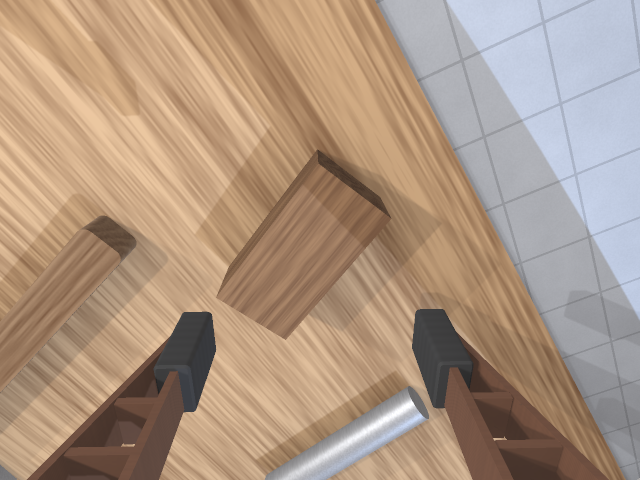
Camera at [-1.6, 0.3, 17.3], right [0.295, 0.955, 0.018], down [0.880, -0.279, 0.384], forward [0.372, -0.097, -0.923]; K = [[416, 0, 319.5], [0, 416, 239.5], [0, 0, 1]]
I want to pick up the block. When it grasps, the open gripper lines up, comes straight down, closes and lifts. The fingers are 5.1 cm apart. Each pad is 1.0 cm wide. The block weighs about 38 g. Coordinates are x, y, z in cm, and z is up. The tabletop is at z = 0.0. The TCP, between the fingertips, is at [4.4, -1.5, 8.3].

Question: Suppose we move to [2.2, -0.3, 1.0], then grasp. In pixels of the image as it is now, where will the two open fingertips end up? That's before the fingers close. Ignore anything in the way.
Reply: [260, 171] and [389, 171]

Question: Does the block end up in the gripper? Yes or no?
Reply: No

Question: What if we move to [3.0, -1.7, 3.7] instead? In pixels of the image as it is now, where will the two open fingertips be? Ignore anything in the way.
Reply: [222, 222] and [369, 220]

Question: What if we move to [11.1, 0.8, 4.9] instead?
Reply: [354, 402] and [486, 400]
